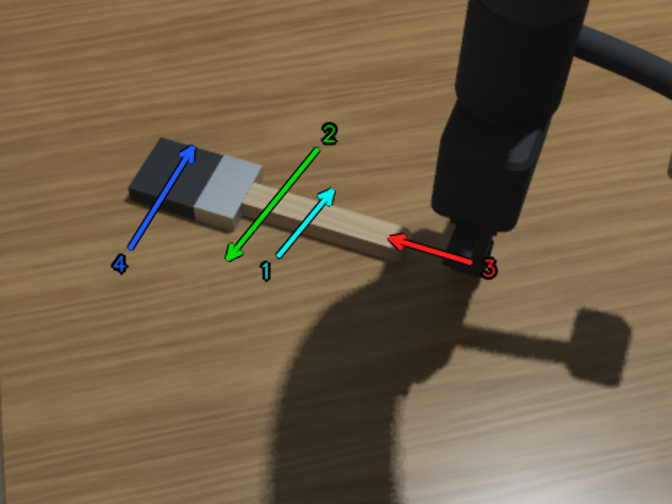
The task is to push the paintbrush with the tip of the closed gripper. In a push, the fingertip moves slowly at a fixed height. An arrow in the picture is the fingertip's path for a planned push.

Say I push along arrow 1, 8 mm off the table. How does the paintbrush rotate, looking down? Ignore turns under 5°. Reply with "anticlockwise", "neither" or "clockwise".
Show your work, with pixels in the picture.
The push goes from [278, 255] to [331, 191].
In the picture, it goes mostly up.
The center of mass is at [247, 198].
The push's line passes right of the center of mass.
Pushing up, right of the center of mass, turns it counterclockwise.
Answer: anticlockwise
